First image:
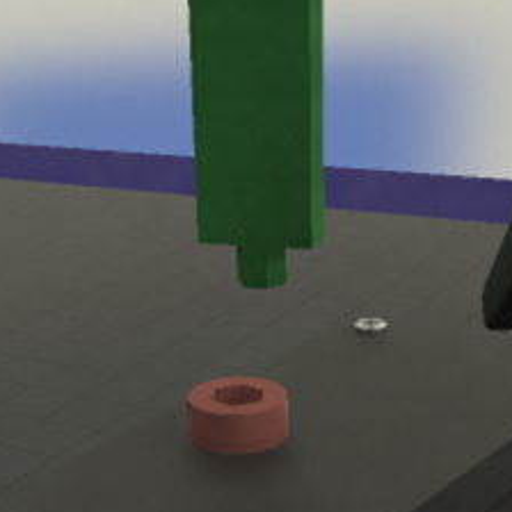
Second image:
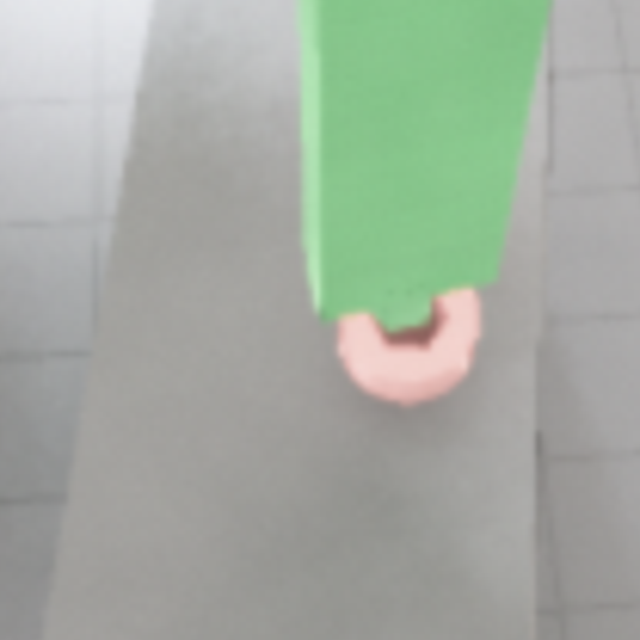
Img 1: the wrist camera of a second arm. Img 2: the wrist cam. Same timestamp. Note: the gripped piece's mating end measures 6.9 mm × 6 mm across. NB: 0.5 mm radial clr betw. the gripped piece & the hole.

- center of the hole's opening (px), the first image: (237, 395)
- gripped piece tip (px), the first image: (261, 282)
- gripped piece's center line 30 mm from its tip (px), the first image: (256, 52)
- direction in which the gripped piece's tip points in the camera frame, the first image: [0.05, 0.92, 0.38]
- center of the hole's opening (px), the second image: (409, 314)
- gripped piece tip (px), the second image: (399, 298)
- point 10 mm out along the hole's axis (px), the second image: (412, 273)
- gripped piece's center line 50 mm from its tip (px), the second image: (423, 8)
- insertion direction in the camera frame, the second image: [-0.07, 0.52, 0.85]
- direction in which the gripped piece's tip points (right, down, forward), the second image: [-0.07, 0.52, 0.85]
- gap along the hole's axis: 15.0 mm
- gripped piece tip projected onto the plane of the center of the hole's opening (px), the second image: (394, 358)
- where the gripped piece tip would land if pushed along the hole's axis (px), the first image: (264, 386)
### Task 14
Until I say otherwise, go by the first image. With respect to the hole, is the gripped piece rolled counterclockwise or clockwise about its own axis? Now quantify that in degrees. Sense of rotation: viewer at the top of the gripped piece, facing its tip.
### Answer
counterclockwise, 19°
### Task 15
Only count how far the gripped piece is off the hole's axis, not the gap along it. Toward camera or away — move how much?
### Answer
3.0 mm toward the camera.
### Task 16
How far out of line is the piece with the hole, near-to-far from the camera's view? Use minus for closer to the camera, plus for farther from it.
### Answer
+3.0 mm
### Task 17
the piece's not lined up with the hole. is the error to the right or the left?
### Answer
to the right
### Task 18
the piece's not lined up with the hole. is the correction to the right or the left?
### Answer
to the left
